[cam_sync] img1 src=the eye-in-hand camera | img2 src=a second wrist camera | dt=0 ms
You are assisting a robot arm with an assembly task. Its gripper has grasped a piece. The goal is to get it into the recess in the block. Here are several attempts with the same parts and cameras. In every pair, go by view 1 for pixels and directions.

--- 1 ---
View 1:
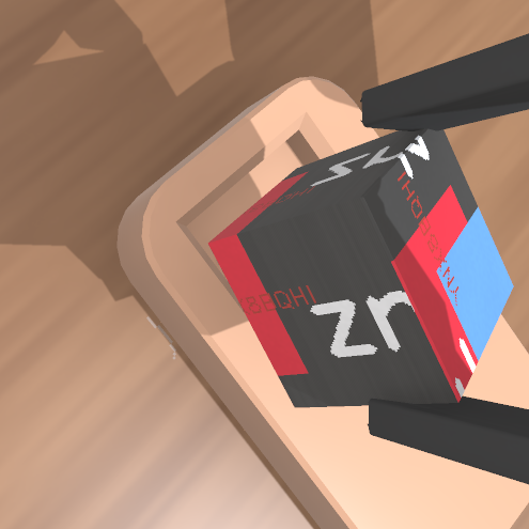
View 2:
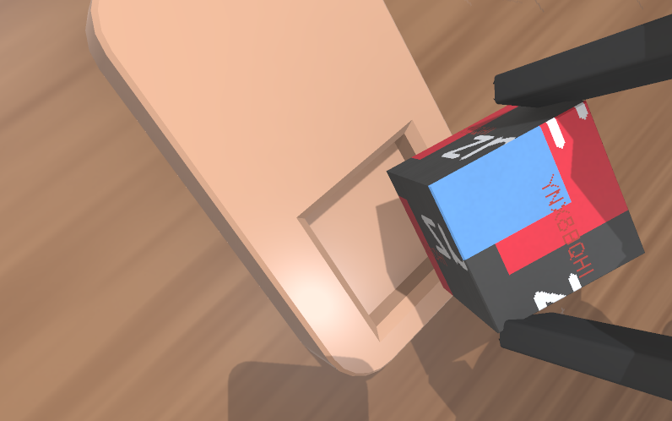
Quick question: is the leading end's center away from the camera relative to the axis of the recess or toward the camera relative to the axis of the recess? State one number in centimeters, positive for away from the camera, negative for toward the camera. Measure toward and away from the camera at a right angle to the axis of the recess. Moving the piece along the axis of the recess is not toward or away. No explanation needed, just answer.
-1.1
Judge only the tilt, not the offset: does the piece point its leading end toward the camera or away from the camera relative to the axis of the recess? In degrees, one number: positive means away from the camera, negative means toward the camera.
-21
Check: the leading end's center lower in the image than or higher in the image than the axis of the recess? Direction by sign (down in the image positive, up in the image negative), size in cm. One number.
0.6
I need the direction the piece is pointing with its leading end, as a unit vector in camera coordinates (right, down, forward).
[-0.62, 0.20, 0.76]

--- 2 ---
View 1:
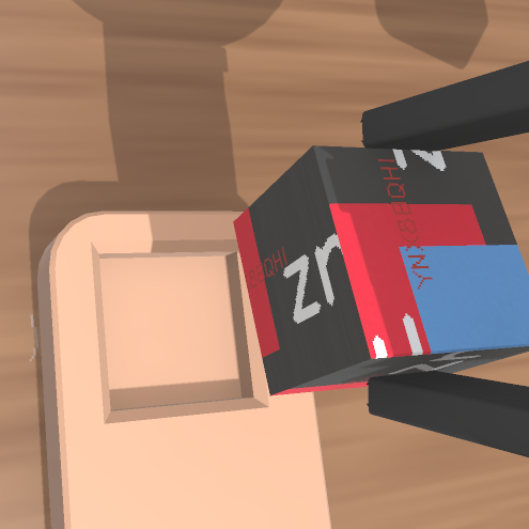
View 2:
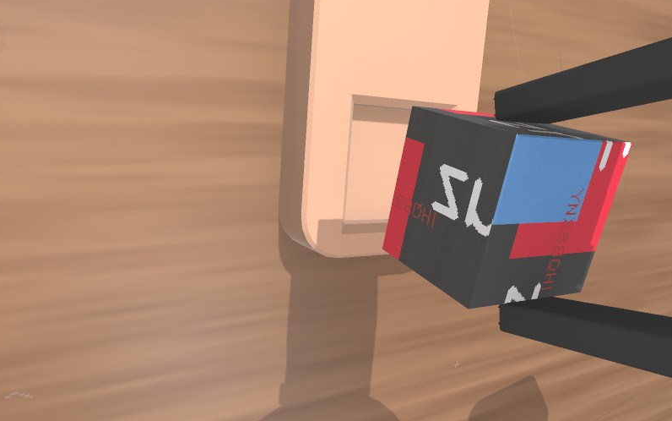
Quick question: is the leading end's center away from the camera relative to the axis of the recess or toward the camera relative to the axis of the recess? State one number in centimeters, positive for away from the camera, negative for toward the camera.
1.2
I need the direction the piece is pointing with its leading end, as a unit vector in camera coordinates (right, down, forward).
[-0.27, 0.37, 0.89]

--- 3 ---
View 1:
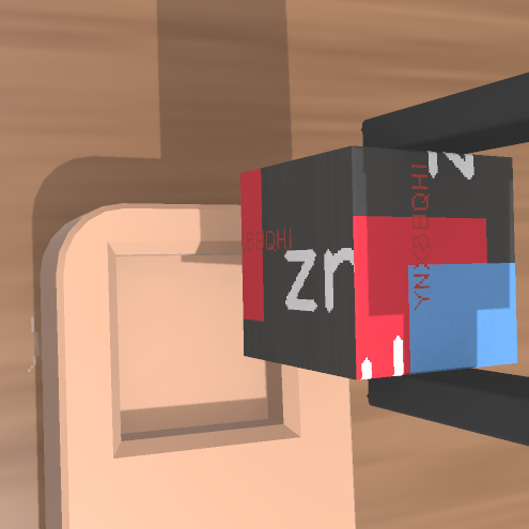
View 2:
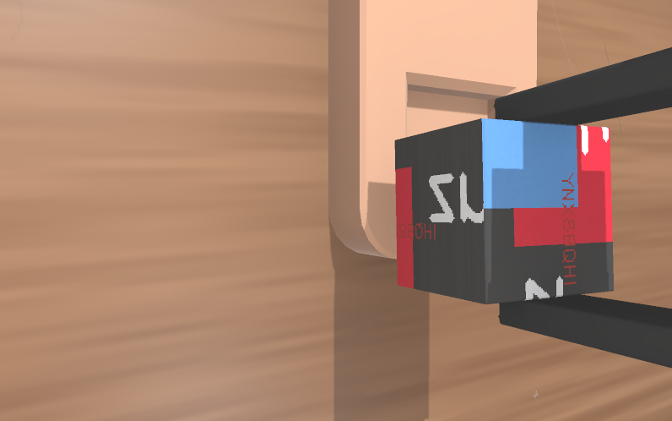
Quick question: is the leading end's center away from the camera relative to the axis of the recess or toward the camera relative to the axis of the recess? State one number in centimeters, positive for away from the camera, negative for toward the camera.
1.3
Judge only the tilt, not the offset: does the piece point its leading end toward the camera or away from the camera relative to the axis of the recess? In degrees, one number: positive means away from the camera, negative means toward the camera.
-5
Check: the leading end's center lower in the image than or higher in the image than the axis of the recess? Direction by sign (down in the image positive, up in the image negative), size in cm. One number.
-1.3
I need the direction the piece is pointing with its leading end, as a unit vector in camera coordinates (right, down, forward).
[-0.38, 0.02, 0.92]

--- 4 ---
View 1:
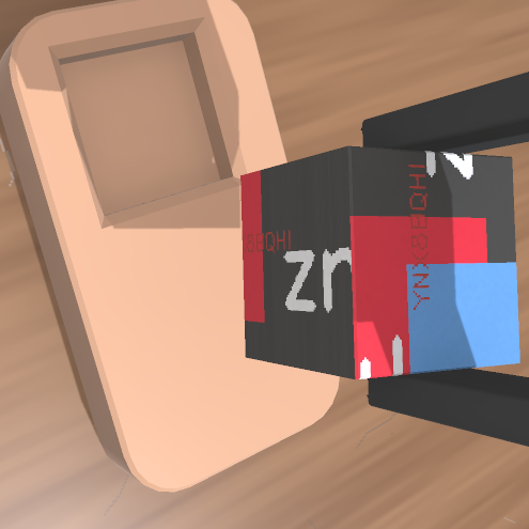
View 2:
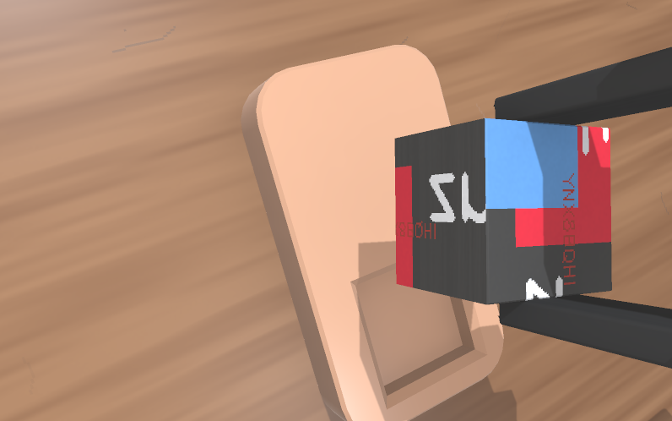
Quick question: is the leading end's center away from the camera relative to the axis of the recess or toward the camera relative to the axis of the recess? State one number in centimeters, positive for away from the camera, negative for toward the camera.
0.7
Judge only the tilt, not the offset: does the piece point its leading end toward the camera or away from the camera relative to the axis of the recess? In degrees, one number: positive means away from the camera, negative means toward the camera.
1
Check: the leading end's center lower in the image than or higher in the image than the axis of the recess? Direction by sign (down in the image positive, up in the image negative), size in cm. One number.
3.0
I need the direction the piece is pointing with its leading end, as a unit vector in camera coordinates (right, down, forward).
[-0.36, 0.03, 0.93]

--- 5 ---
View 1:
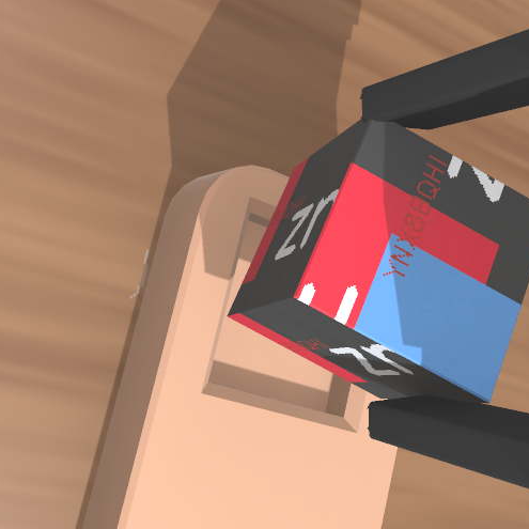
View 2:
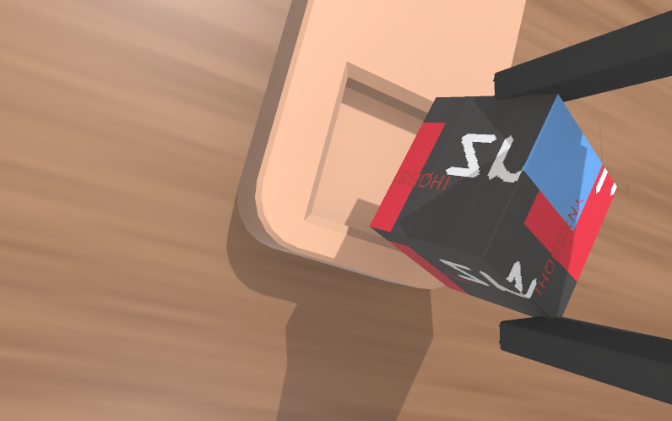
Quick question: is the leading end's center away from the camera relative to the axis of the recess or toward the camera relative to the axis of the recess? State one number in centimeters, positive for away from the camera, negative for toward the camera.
-0.4
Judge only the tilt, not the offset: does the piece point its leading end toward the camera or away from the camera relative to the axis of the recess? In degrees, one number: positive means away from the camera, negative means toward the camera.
13
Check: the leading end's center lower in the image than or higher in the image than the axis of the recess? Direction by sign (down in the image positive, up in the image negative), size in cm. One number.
-0.7
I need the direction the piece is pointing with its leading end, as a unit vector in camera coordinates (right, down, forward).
[-0.17, 0.19, 0.97]
